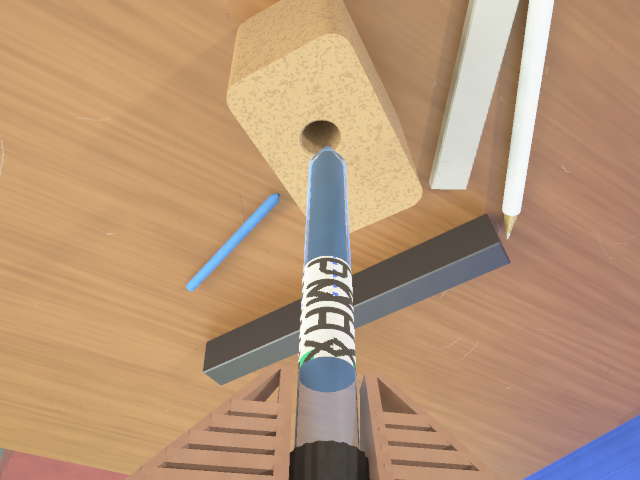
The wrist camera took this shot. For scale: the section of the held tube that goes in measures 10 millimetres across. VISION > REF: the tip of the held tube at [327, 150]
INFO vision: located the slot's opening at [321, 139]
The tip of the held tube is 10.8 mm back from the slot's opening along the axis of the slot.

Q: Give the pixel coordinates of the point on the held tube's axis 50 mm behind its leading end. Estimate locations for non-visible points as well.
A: [327, 271]
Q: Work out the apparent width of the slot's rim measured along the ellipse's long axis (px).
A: 40 px
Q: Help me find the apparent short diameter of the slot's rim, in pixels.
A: 35 px
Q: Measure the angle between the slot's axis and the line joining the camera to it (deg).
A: 31°
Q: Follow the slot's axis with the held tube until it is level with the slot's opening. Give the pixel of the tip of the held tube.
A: [325, 130]
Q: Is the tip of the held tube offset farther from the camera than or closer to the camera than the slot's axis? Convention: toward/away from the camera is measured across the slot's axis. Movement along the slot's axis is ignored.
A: Closer
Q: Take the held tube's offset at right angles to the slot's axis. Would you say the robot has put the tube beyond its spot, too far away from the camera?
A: No
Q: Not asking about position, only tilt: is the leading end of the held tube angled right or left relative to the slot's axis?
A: Right
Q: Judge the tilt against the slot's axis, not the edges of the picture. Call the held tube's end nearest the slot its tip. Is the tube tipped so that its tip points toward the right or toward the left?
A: Its tip points toward the right.
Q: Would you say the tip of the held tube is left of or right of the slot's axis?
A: Right
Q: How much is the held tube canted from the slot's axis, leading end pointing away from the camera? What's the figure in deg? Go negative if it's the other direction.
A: 2
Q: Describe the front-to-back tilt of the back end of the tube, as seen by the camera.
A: Leaning toward the camera
